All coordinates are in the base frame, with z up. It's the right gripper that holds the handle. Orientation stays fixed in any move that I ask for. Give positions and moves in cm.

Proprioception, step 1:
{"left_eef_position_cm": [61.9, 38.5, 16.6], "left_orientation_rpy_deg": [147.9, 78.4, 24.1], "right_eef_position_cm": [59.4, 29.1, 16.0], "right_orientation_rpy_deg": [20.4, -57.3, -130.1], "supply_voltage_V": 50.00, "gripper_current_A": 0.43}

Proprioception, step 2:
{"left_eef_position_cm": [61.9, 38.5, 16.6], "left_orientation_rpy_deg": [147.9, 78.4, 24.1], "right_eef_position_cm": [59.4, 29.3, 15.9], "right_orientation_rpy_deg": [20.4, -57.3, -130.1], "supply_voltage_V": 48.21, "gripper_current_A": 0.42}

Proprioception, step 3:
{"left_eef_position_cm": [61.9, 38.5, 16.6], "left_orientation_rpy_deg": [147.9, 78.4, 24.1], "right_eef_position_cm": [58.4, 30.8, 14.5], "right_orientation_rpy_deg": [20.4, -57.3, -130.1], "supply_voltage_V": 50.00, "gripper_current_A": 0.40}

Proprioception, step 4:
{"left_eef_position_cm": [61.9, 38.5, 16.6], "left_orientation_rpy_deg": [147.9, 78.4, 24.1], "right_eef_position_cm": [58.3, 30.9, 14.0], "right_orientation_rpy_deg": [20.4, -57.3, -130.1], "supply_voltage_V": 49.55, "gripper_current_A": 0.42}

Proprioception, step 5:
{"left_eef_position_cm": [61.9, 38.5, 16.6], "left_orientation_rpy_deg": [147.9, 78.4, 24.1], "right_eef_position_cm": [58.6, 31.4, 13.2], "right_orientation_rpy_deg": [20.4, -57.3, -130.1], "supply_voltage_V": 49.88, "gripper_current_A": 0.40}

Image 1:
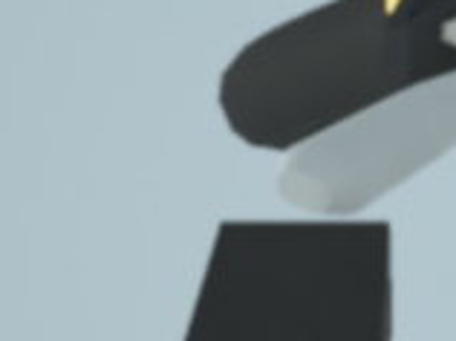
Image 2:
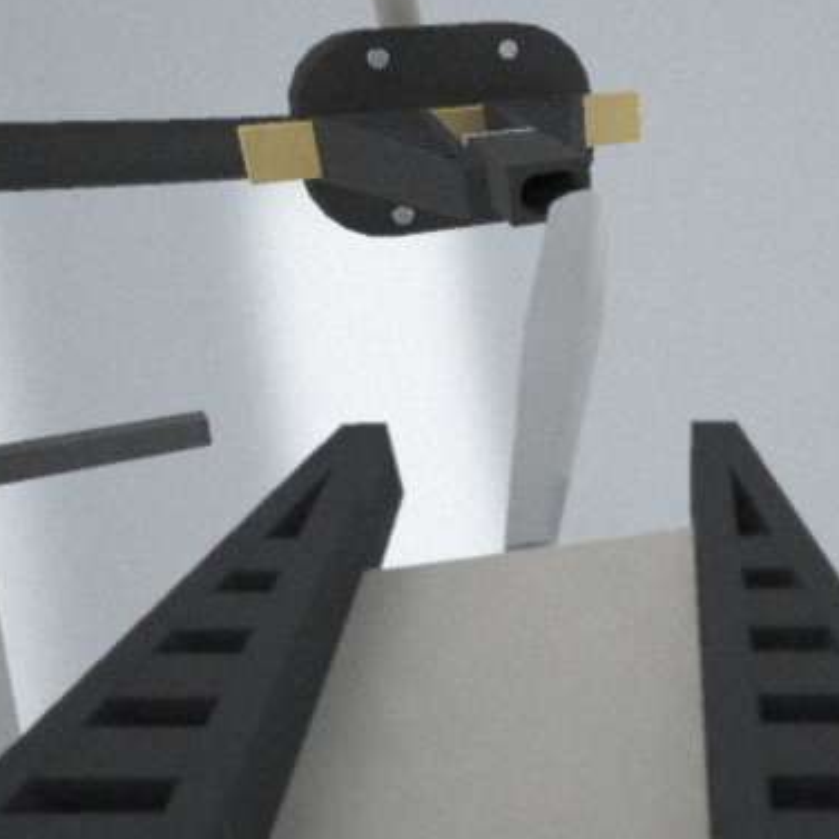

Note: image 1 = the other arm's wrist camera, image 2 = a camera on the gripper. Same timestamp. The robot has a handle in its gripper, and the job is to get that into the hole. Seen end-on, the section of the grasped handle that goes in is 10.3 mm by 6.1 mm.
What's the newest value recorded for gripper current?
0.40 A
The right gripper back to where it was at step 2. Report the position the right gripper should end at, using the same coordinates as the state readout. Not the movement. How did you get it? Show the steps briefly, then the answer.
Now at [58.6, 31.4, 13.2]
Move by [0.8, -2.1, 2.7]
x: 58.6 + 0.8 = 59.4
y: 31.4 - 2.1 = 29.3
z: 13.2 + 2.7 = 15.9
=> [59.4, 29.3, 15.9]
